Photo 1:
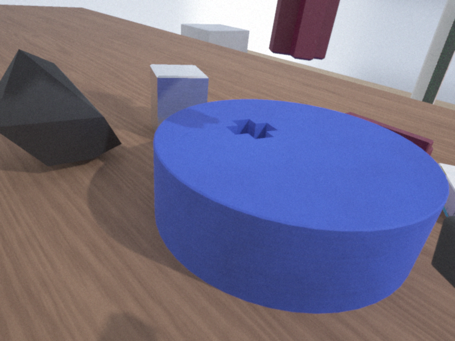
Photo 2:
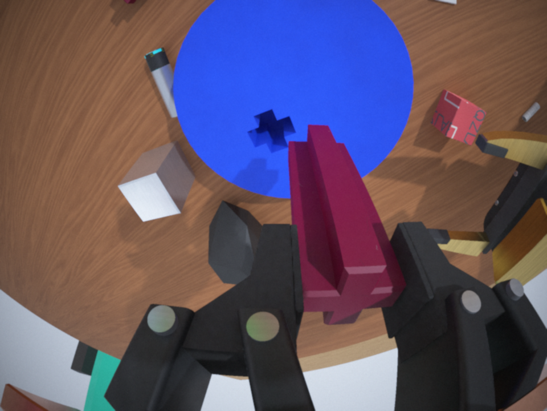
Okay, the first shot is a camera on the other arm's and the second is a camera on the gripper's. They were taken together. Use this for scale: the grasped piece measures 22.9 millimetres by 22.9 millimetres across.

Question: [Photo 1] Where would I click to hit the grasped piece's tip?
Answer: [295, 55]
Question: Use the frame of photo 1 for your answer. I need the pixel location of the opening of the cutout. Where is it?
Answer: [252, 128]
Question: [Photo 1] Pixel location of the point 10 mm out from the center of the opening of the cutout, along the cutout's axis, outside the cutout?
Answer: [254, 110]
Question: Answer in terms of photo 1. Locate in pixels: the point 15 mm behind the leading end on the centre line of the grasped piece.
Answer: [304, 17]
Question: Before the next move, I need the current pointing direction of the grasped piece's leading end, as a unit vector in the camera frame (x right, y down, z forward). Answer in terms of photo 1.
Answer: [-0.13, 0.87, 0.48]
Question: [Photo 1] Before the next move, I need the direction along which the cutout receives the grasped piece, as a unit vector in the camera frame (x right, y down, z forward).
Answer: [-0.09, 0.86, 0.50]
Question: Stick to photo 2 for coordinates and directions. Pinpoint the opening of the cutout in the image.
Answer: [271, 132]
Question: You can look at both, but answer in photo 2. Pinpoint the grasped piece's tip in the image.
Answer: [315, 149]
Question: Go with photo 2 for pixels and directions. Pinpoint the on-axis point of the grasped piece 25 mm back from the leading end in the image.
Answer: [324, 182]
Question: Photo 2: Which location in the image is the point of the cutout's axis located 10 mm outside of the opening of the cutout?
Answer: [271, 139]
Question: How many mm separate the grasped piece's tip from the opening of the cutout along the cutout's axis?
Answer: 42 mm
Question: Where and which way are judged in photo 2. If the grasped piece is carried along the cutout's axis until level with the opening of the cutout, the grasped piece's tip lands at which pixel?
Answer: [304, 114]
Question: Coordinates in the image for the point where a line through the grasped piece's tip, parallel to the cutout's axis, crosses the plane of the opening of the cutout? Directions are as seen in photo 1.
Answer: [279, 144]
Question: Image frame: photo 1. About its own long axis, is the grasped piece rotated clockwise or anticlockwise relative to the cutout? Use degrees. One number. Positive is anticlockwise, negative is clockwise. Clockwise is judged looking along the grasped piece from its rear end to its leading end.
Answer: -22
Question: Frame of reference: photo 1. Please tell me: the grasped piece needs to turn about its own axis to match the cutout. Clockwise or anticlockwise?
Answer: Anticlockwise
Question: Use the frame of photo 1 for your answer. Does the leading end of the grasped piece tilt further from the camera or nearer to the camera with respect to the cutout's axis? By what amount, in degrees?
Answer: 2° nearer
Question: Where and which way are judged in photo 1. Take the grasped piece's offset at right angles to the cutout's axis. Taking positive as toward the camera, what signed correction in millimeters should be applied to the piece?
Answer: -16 mm
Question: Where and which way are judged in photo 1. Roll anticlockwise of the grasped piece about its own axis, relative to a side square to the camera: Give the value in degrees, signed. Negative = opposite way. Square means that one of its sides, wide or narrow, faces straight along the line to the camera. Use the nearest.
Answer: 16
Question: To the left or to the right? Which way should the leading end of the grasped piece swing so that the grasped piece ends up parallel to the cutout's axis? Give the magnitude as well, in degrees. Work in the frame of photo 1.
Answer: 2° right
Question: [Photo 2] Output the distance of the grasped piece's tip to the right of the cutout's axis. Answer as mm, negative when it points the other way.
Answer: 20
